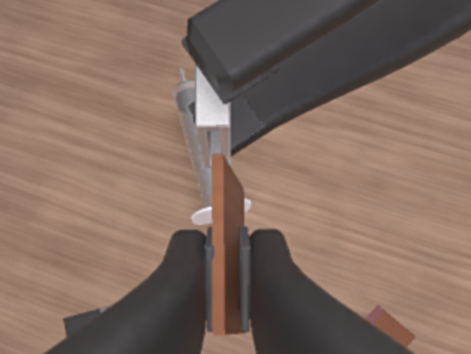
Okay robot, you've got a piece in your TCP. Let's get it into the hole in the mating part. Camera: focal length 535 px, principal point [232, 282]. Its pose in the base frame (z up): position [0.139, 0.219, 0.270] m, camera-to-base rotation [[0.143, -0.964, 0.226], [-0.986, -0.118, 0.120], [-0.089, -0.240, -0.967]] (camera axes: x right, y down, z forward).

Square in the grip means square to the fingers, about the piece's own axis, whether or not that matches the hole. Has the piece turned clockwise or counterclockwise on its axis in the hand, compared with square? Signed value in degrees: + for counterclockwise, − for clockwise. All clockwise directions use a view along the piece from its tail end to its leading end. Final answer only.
10
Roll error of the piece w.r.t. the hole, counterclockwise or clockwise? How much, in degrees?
10° counterclockwise
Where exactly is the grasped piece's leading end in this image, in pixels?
[229, 172]
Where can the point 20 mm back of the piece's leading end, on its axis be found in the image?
[230, 272]
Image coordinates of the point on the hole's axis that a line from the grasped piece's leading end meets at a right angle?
[215, 196]
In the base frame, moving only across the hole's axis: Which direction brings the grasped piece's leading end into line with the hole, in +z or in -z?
-z
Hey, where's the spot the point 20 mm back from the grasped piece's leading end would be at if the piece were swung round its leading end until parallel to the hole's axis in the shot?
[230, 272]
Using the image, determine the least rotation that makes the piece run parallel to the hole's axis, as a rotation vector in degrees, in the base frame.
[0, 0, 0]
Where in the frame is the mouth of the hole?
[214, 149]
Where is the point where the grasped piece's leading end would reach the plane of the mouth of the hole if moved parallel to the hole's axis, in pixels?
[229, 117]
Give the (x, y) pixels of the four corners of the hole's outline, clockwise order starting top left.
[206, 130], [219, 130], [221, 165], [211, 165]
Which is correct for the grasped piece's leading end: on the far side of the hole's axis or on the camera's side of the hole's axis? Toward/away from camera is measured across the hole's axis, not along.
camera's side
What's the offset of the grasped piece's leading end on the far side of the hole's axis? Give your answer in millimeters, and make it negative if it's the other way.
-19.6
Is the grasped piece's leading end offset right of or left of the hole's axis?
right
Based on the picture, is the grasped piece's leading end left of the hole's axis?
no
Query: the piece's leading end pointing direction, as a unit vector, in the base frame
[0.98, 0.14, 0.16]
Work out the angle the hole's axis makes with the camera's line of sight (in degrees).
71
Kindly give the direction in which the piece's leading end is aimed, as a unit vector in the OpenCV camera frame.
[-0.01, -1.00, 0.09]
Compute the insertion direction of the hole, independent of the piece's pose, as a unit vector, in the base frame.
[0.98, 0.14, 0.16]
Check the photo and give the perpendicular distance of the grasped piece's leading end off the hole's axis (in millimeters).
19.8
